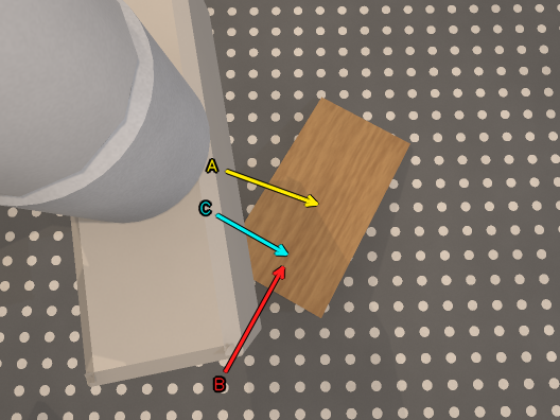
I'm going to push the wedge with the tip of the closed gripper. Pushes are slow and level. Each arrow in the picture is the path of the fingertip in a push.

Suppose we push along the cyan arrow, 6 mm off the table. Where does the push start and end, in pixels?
From (217, 215) to (285, 253)

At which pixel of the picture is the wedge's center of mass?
(309, 221)

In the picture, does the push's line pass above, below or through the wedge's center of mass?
Below it

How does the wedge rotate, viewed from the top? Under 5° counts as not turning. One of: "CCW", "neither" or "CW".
CCW
